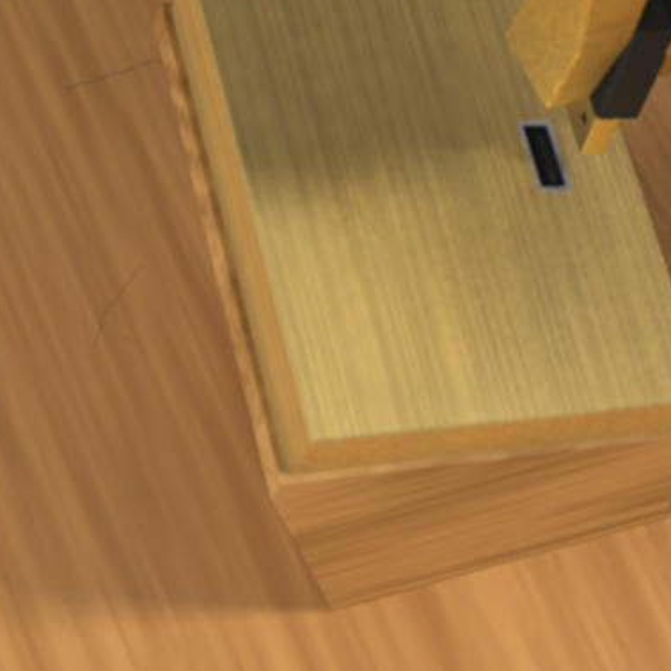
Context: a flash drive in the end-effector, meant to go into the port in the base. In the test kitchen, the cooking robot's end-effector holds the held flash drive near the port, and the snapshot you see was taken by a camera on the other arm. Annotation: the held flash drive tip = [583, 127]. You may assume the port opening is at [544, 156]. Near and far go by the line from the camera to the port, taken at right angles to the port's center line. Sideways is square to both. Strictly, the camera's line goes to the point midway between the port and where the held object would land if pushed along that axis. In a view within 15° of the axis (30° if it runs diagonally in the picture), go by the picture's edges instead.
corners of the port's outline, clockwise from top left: [521, 125], [546, 125], [566, 186], [541, 187]
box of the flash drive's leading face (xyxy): [562, 99, 604, 155]
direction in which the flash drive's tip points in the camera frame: [-0.29, 0.47, 0.84]
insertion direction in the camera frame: [-0.43, 0.38, 0.82]
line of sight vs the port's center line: 41.7 deg
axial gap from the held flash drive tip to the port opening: 8.2 mm
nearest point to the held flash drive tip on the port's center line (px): [563, 130]
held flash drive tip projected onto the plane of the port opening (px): [563, 152]
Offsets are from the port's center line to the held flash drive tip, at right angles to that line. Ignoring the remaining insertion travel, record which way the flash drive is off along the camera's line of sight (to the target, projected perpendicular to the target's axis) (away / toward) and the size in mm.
Away, 3.4 mm
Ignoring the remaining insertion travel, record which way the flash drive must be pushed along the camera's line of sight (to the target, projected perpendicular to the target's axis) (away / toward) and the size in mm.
Toward, 3.4 mm
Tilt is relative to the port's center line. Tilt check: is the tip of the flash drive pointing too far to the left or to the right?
right
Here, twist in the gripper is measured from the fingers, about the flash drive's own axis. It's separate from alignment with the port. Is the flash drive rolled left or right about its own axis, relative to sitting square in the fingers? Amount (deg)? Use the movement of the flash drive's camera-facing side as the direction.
left, 19.1 deg
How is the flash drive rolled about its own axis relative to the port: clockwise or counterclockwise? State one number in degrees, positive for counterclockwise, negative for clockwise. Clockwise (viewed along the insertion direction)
-3.8
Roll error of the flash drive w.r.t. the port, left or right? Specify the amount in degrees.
left, 3.8 deg
